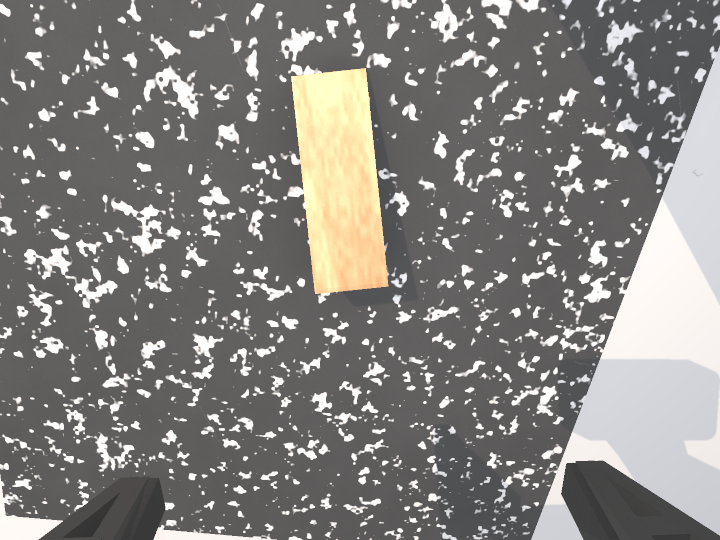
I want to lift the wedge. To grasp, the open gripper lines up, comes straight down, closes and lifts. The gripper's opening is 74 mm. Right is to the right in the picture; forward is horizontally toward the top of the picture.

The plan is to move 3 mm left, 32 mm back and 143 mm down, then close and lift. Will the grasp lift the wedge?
No
